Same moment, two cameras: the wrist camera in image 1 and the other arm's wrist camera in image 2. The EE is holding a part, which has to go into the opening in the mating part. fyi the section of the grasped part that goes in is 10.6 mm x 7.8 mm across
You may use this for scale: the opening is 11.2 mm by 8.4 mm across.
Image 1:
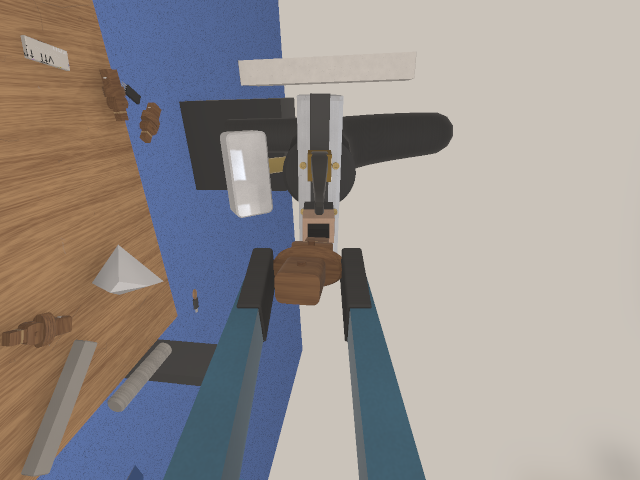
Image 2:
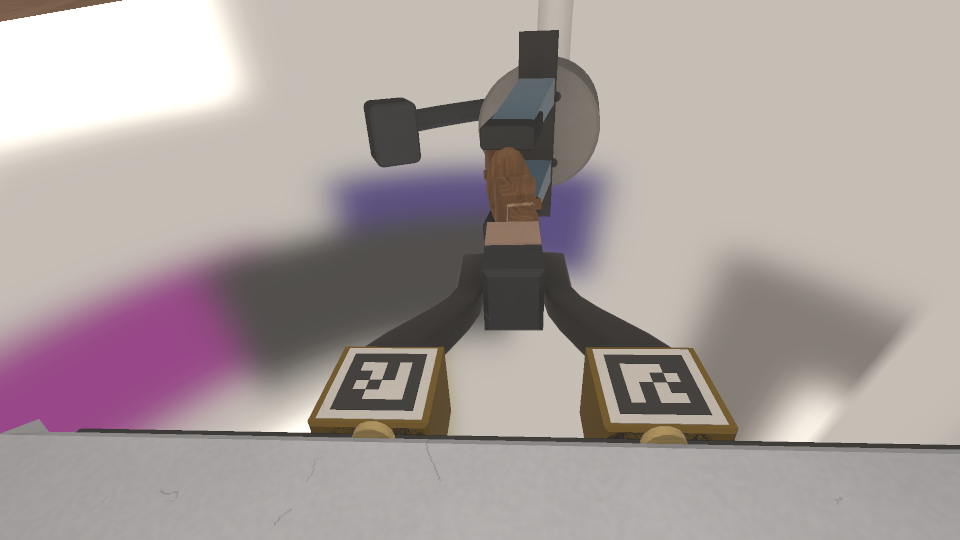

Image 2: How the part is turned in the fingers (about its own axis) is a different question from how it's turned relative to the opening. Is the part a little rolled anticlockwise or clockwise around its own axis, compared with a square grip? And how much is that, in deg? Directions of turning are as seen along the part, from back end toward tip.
1° clockwise
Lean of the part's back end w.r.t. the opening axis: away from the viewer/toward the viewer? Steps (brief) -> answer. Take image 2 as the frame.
Tip at [525, 235]
50 mm back along its center line: [500, 165]
If it were straight, that would be at [521, 181]
The difference has a component of 17.9 px toward the viewer
At about 2.52 px/mm, that's 17.9 / 2.52 = 7.1 mm
Its back end leans asin(7.1 / 50) = 8° that way, so its tip points away from the viewer
Answer: toward
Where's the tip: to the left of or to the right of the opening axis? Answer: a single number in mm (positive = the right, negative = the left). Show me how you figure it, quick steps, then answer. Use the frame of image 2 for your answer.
Tip at [525, 235], opening at [512, 248]
Gap along the axis ≈ 8.3 mm
Pushed straight in, it lands at [526, 247]
Its miss has a component of 13.3 px to the right
Scale that way ≈ 3.64 px/mm
Offset = 13.3 / 3.64 = 3.7 mm
Answer: 3.7
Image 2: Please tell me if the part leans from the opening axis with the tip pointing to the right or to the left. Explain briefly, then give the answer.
Tip at [525, 235]
50 mm back along its center line: [500, 165]
If it were straight, that would be at [521, 181]
The difference has a component of 20.4 px to the left
At about 2.59 px/mm, that's 20.4 / 2.59 = 7.9 mm
Its back end leans asin(7.9 / 50) = 9° that way, so its tip points to the right
Answer: right
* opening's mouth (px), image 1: [318, 231]
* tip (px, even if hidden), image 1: [318, 244]
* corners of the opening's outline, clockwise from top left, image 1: [307, 223], [329, 223], [329, 238], [307, 238]
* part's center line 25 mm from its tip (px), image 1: [309, 262]
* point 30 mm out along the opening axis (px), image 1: [318, 260]
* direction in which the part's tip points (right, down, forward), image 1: [0.13, -0.28, 0.95]
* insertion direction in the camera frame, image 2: [-0.06, 0.49, -0.87]
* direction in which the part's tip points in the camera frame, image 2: [0.11, 0.60, -0.79]
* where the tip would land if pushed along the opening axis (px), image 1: [318, 237]
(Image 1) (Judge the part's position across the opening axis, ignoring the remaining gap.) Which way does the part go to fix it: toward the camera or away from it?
Toward the camera, 3.6 mm.
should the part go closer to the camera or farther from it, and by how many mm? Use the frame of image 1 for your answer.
closer to the camera, 3.6 mm
